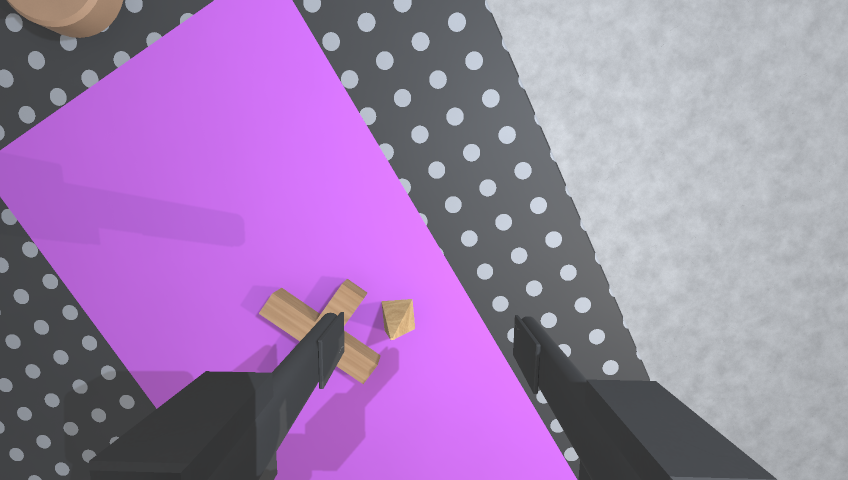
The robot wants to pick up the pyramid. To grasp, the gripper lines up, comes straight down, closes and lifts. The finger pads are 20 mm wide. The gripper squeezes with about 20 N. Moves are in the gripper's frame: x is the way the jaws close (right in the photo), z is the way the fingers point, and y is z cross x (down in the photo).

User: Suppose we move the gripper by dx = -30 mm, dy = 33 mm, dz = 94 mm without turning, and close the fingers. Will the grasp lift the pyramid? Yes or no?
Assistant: No

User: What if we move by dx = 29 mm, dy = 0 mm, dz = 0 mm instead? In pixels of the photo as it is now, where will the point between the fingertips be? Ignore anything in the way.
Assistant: [490, 334]
